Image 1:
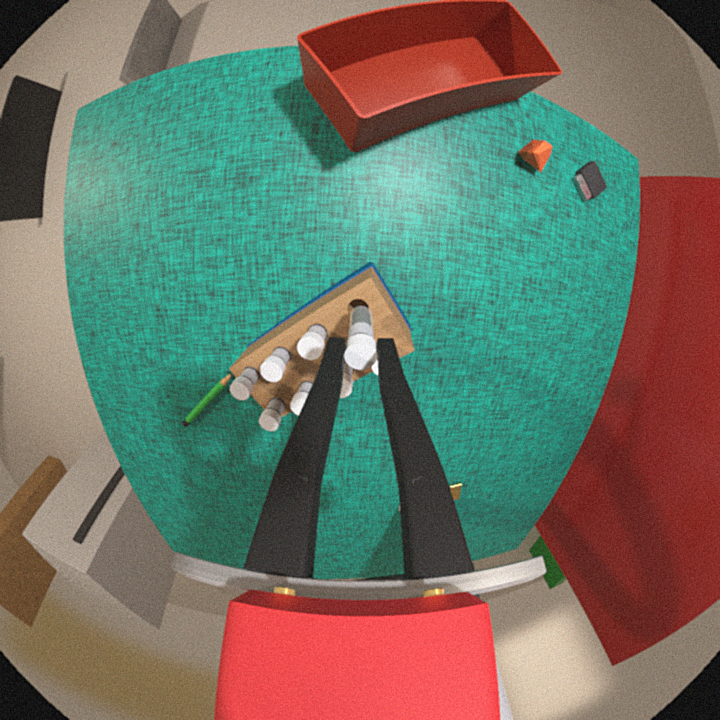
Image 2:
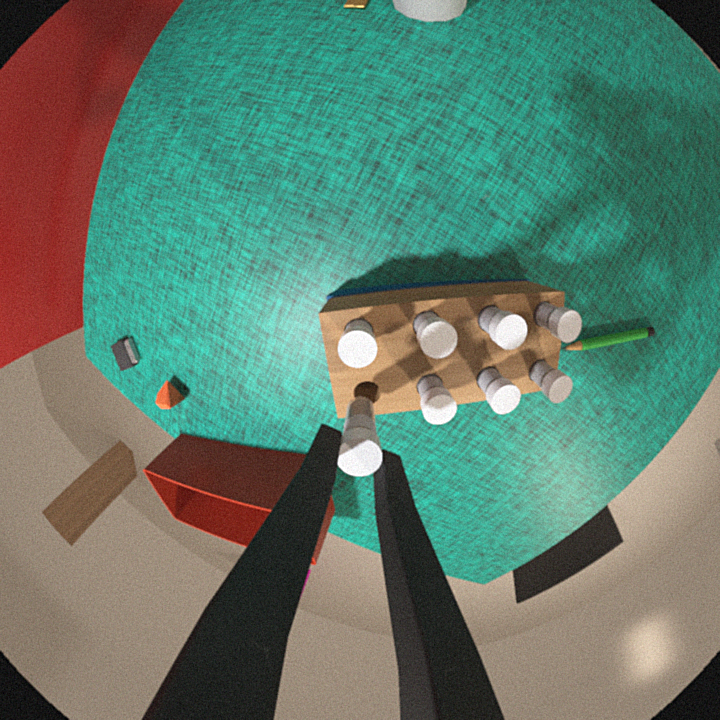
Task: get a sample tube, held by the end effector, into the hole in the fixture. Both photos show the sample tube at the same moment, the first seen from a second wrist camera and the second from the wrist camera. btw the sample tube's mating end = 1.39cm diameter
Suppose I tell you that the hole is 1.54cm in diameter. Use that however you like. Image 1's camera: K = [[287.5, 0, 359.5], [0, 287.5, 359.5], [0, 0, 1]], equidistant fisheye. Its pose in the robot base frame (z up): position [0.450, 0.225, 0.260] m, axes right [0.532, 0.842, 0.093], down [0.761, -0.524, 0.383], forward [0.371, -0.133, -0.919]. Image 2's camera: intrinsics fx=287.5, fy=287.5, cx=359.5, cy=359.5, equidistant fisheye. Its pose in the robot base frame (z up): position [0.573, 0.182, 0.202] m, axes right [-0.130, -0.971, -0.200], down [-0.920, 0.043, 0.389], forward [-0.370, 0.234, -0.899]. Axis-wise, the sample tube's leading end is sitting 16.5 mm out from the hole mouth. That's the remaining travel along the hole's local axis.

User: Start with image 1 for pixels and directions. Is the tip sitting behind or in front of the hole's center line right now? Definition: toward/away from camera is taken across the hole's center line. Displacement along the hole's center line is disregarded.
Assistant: In front
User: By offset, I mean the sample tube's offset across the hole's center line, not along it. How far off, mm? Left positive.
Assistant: -2.8 mm
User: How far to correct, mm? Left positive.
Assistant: 2.8 mm
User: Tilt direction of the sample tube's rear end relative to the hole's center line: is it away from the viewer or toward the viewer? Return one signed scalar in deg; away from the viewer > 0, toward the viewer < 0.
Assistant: 7
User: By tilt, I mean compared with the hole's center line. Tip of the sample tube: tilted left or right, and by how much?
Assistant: Left by 5°
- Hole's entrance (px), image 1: [358, 309]
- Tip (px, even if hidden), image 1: [361, 315]
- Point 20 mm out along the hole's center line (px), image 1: [355, 318]
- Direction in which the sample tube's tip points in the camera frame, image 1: [0.01, -0.59, 0.81]
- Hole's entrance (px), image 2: [367, 393]
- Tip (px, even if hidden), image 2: [360, 408]
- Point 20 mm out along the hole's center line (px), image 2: [367, 412]
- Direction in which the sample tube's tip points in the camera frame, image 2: [0.01, -0.24, 0.97]
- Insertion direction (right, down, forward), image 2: [0.02, -0.37, 0.93]
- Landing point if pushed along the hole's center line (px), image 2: [360, 393]
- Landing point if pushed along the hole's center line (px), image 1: [362, 307]
